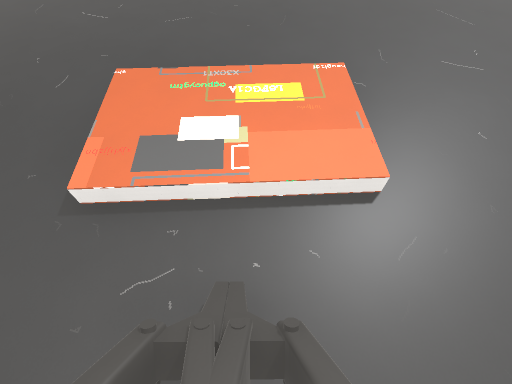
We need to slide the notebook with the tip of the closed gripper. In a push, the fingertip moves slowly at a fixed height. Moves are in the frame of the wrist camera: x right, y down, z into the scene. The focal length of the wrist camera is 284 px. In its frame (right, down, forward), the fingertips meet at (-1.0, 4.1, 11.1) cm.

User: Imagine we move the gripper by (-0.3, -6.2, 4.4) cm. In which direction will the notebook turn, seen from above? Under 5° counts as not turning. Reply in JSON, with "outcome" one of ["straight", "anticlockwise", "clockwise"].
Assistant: {"outcome": "straight"}
